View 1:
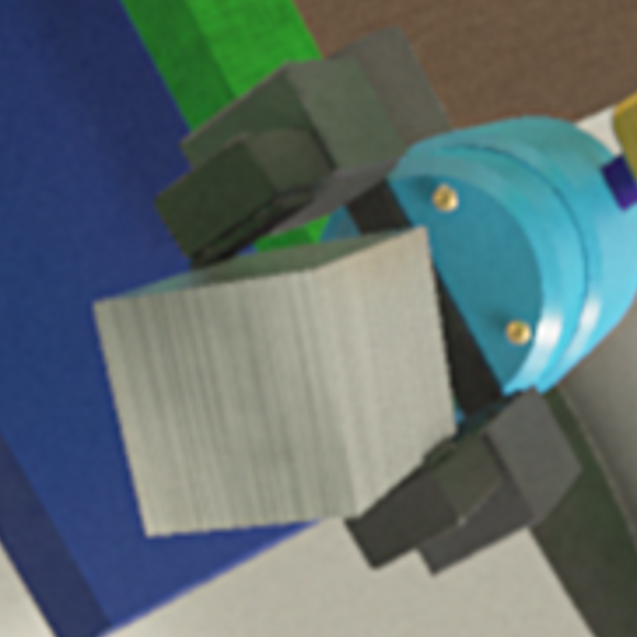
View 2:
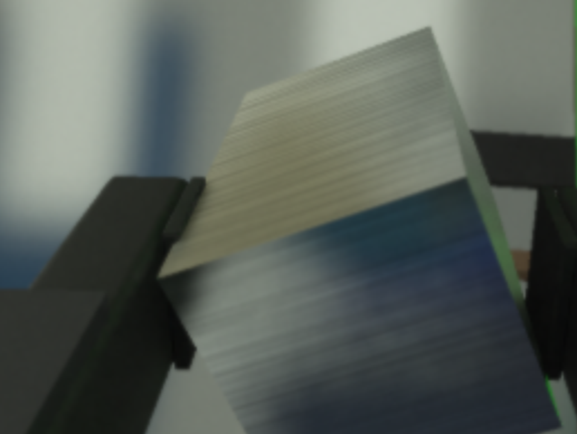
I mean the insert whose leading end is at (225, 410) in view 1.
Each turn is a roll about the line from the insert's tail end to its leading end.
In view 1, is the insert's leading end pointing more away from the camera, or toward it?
Toward
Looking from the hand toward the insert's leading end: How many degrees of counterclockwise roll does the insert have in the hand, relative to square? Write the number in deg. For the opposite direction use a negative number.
22.4
